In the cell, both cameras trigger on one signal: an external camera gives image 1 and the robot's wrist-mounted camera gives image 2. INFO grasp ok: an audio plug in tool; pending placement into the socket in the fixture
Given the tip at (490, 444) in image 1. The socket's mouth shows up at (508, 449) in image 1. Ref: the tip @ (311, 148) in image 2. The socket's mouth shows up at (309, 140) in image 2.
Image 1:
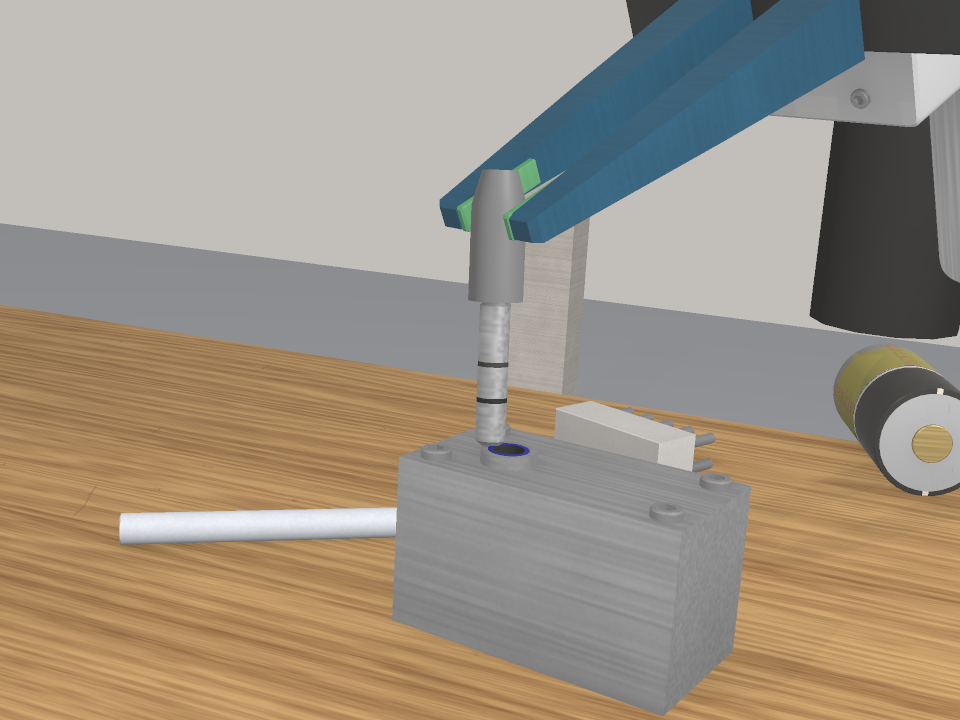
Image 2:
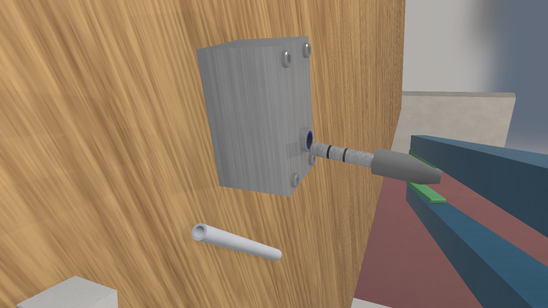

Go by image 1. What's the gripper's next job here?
Swing the audio plug's tail end 7° toward the viewer, pivoting on its tip. Shift the audio plug 4 mm to the right and 2 mm toward the viewer. Then push it straight in.
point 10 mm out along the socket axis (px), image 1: (511, 403)
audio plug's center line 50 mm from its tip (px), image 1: (499, 203)
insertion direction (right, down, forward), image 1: [-0.06, 0.97, 0.23]
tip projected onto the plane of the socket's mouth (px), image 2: (310, 148)
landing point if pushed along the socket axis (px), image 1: (489, 445)
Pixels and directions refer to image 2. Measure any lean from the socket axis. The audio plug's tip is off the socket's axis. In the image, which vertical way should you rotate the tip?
Down
